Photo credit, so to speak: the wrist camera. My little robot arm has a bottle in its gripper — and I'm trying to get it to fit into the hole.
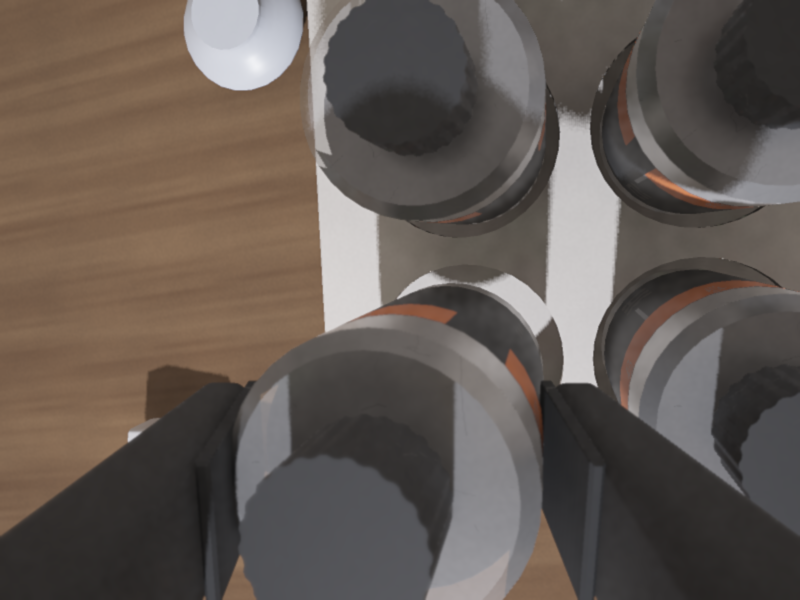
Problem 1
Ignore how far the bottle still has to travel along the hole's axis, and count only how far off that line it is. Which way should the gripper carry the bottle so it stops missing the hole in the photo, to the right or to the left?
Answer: It should carry it to the right.
